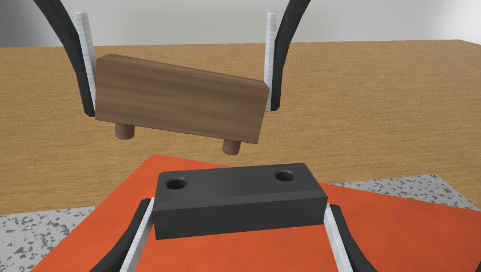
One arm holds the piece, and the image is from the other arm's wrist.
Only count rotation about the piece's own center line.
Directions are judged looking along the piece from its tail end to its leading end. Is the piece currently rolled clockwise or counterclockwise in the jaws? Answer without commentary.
clockwise
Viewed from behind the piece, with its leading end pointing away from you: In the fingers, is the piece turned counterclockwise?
no
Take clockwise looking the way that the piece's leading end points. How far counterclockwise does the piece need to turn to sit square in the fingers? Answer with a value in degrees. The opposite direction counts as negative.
3
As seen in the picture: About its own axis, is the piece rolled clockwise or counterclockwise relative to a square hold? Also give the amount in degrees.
3° clockwise
